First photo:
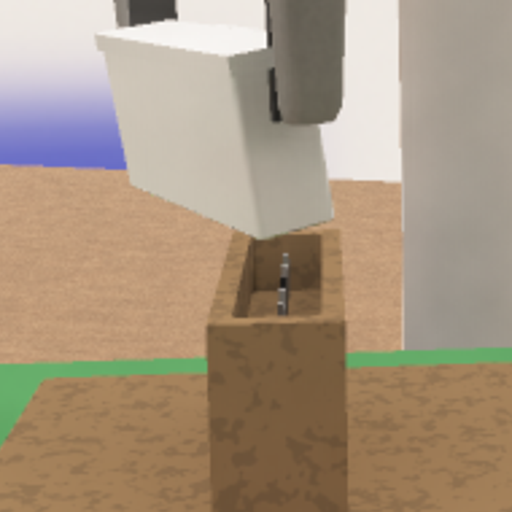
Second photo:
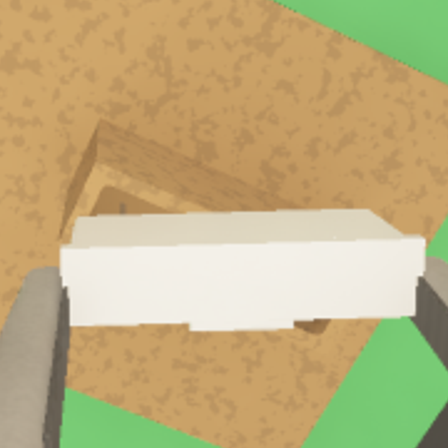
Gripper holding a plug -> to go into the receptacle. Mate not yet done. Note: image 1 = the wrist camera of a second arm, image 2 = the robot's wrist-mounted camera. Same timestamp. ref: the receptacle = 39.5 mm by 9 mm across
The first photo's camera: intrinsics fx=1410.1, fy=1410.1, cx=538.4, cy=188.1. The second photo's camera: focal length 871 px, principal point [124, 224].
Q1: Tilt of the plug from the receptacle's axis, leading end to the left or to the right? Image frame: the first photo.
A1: right
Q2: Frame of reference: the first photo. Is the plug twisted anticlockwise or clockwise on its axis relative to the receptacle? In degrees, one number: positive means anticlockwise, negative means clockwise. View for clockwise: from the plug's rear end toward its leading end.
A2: 25.9
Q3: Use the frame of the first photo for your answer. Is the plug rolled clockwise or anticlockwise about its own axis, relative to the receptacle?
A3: anticlockwise
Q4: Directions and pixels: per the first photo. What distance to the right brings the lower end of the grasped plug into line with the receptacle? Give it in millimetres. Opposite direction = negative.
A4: 6.2
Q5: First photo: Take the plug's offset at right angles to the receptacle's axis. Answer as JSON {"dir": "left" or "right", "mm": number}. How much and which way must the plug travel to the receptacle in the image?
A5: {"dir": "right", "mm": 6.2}
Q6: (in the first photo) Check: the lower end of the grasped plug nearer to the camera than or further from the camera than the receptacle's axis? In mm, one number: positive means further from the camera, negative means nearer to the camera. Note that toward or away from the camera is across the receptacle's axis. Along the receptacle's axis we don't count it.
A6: -2.7
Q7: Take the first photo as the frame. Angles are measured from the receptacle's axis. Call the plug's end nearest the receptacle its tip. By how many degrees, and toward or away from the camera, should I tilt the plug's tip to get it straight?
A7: 2.8 degrees, toward the camera.
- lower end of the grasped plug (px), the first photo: [224, 201]
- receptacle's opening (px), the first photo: [282, 270]
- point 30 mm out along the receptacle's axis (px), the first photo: [276, 6]
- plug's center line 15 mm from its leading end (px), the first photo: [199, 68]
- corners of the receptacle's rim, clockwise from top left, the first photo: [250, 235], [322, 233], [321, 315], [231, 318]
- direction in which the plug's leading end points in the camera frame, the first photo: [0.12, 0.96, 0.25]
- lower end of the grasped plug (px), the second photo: [222, 243]
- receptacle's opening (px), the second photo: [216, 262]
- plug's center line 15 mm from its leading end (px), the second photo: [238, 274]
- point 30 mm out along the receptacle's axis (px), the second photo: [242, 370]
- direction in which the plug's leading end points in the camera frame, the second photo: [-0.01, -0.22, 0.98]
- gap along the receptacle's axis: 8.7 mm
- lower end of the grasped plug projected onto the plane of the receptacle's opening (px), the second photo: [216, 219]
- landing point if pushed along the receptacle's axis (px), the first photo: [226, 278]
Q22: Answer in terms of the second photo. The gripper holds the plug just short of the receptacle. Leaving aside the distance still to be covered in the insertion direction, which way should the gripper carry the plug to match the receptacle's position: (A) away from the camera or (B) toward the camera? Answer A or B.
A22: A
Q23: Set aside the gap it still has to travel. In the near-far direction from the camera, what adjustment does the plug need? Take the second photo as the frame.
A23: Move it farther from the camera.
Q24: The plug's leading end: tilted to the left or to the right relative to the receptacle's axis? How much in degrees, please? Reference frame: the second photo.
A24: left, 2.9°
